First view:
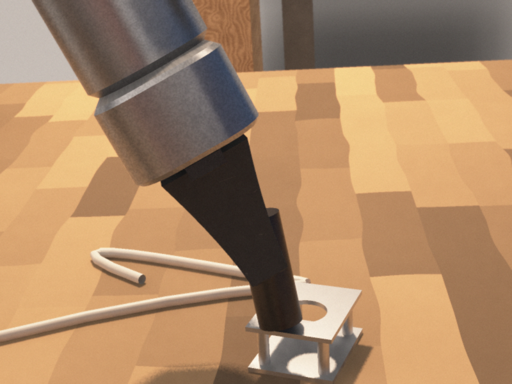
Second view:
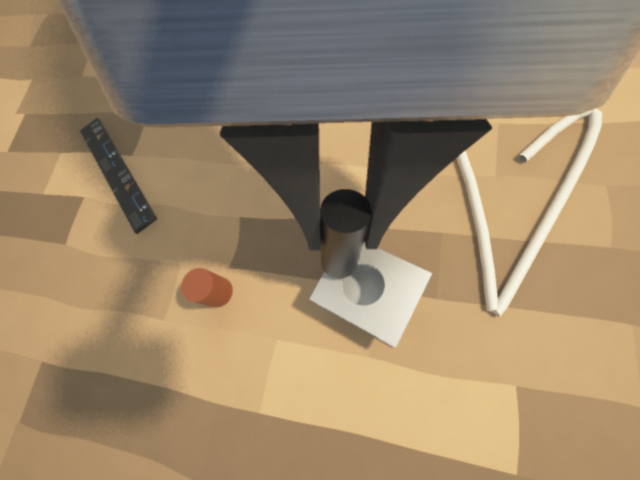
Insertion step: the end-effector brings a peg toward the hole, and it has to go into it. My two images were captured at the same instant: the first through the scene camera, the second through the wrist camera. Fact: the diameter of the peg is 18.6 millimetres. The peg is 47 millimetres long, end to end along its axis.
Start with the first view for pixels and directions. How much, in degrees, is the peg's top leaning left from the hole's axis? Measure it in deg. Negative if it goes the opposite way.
9
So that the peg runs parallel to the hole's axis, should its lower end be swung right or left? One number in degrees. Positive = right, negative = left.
-9
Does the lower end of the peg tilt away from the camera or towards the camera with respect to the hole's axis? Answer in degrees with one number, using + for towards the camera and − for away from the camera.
8
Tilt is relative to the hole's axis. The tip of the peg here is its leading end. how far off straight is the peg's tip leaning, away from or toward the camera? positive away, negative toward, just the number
-8°
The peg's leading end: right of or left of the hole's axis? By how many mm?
10 mm left
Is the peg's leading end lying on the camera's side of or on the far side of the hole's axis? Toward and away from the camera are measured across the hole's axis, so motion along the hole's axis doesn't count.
Camera's side
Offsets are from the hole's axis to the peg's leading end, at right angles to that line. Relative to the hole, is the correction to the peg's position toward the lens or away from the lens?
Away from the lens
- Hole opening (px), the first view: [303, 311]
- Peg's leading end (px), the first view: [280, 322]
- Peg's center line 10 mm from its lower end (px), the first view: [275, 300]
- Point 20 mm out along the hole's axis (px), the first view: [301, 269]
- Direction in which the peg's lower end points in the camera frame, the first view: [0.21, 0.95, 0.21]
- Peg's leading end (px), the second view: [339, 260]
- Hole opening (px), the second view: [363, 284]
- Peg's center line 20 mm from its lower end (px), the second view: [341, 243]
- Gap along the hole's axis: 2 mm
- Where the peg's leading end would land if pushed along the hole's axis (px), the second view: [339, 261]
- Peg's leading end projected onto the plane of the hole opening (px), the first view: [281, 326]
